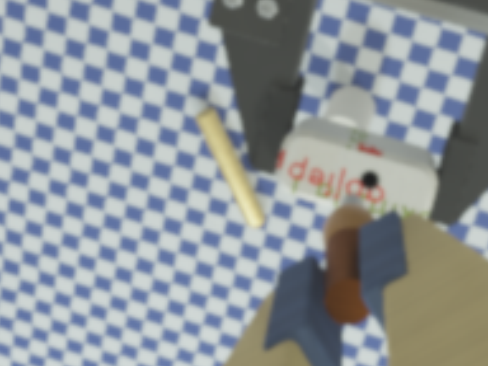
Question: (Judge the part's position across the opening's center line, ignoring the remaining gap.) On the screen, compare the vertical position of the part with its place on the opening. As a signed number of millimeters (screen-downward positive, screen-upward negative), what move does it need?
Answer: +8 mm
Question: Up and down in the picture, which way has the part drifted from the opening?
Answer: Up
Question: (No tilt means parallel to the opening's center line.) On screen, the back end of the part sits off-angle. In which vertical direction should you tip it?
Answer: Up
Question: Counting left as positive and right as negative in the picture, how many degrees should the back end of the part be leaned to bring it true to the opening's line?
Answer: 4°
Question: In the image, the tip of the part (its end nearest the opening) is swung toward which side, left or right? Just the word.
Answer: left
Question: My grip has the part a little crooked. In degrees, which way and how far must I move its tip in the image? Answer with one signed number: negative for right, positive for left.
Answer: -4°
